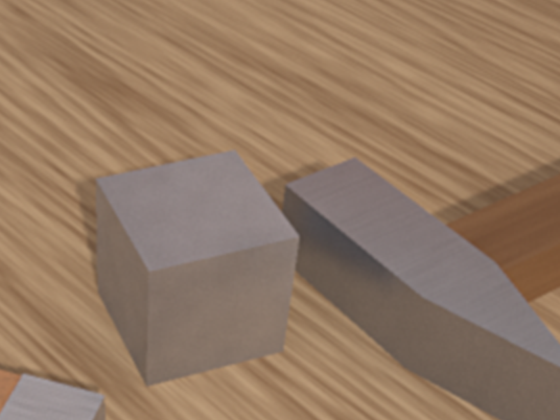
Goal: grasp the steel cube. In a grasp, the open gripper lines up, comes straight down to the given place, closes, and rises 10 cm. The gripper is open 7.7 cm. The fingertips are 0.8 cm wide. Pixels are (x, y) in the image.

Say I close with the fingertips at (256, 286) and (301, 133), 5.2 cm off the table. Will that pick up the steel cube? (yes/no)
no
